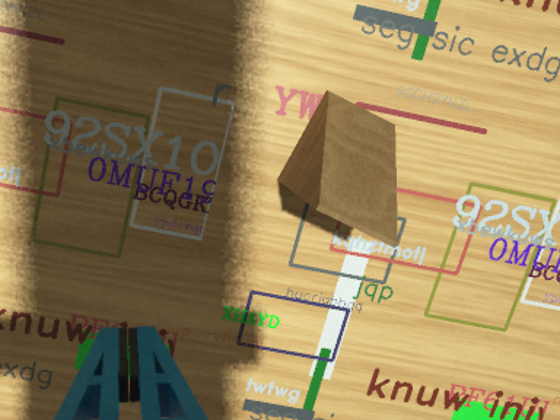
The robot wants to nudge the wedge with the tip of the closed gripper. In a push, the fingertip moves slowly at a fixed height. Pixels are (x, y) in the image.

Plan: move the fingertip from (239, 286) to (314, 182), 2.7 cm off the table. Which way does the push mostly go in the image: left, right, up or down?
up

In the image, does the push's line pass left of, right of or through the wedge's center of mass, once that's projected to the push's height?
Left of it

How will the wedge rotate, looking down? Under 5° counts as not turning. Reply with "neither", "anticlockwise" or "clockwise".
clockwise
